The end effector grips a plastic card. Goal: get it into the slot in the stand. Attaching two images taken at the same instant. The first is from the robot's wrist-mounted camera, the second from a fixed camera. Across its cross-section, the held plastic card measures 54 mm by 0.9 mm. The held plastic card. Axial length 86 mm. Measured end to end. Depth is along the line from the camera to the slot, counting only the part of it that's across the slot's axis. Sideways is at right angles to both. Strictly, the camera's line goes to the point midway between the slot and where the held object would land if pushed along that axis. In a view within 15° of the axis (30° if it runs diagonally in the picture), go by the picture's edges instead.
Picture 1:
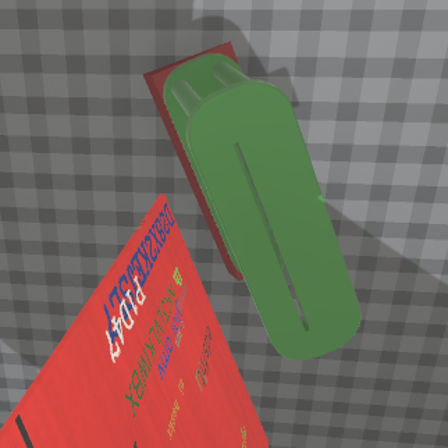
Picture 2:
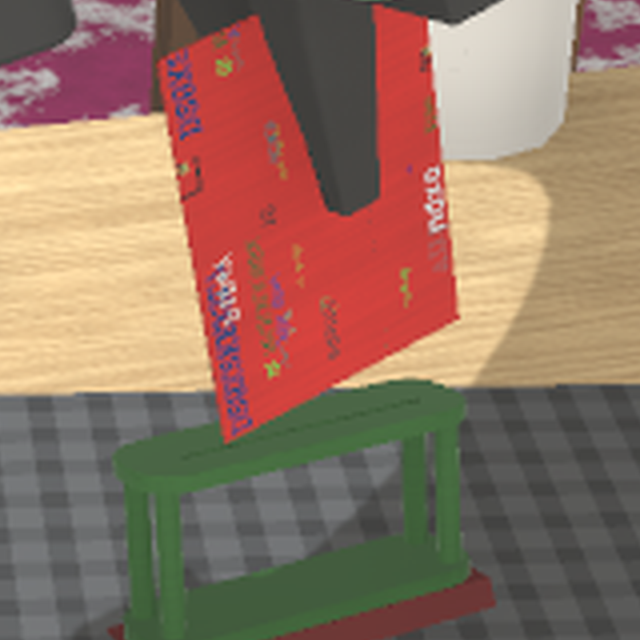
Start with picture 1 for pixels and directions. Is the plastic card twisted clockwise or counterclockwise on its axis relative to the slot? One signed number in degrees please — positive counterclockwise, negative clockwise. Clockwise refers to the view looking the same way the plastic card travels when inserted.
+1
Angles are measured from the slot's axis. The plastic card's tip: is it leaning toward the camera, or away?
away
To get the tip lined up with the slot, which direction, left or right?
right
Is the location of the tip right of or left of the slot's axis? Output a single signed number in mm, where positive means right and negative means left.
-18.5
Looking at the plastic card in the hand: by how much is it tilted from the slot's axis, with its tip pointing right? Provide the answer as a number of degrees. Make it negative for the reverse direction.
+15
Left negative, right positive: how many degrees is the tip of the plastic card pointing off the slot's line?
15°
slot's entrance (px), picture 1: (274, 243)
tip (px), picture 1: (214, 317)
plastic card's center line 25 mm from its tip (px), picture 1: (197, 413)
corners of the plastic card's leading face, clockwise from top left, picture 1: (162, 200), (166, 199), (265, 433), (261, 434)
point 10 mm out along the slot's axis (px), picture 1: (291, 270)
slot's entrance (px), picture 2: (303, 428)
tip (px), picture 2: (343, 379)
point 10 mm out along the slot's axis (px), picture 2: (301, 380)
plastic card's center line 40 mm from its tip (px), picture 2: (320, 212)
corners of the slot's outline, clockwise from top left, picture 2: (185, 455), (412, 399), (416, 401), (188, 457)
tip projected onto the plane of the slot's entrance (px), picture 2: (346, 456)
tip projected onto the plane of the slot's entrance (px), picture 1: (197, 270)
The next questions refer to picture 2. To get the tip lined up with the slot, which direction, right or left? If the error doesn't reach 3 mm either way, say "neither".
left
